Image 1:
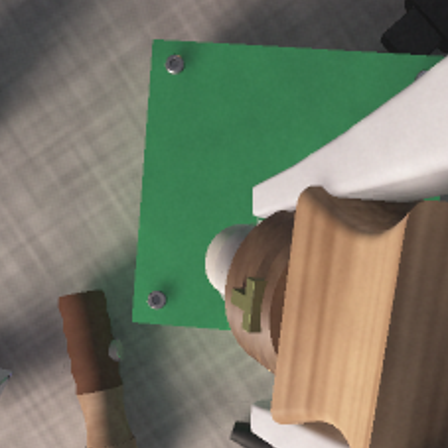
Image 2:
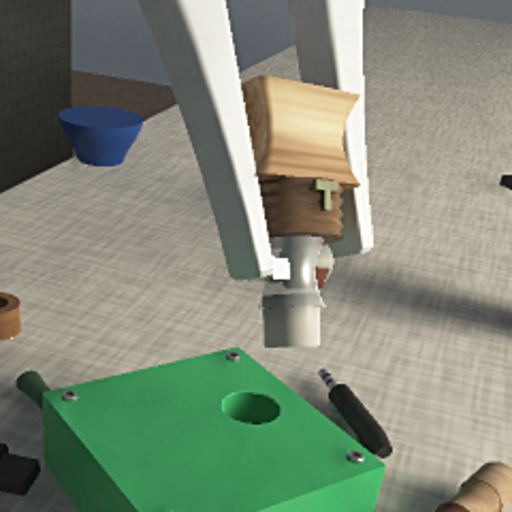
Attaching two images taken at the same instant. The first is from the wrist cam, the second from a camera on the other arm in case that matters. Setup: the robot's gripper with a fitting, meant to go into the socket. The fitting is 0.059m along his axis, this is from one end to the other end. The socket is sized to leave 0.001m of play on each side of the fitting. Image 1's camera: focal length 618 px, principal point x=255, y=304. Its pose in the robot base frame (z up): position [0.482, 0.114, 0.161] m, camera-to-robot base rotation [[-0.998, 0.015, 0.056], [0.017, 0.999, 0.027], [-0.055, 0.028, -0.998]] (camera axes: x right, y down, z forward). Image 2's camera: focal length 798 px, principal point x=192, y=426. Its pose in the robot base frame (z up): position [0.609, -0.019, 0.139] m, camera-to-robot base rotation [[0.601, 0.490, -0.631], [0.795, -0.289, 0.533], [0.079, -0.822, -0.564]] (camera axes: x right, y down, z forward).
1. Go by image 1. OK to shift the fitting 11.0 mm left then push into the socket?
Not yet. That move goes the wrong way. Swing the fitting's top 26.9 degrees left and 12.2 degrees up in the image, pivoting on its lower end. Move the fitting 11.0 mm right. Then push it straight in.
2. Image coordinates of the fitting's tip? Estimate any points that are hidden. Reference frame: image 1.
x=239, y=260
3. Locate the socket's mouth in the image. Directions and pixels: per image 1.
x=297, y=264
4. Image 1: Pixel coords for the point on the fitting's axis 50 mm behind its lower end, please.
x=409, y=336
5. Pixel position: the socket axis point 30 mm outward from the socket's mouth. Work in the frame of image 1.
x=299, y=258
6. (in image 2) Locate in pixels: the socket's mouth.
x=251, y=407
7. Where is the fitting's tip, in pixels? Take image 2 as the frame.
x=291, y=346
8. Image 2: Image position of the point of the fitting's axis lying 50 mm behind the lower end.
x=288, y=135
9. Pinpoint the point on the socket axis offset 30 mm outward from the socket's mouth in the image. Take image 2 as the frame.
x=265, y=305
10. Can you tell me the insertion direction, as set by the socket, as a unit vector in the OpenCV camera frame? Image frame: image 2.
[-0.08, 0.82, 0.56]
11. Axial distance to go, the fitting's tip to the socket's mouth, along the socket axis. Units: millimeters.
23.8 mm
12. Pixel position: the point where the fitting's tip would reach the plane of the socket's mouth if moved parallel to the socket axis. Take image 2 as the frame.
x=278, y=427
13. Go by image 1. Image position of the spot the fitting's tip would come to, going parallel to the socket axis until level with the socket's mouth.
x=247, y=265
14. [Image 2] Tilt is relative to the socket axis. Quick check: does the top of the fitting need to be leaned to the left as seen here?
No.
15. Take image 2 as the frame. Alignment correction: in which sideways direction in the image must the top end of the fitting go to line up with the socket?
Right
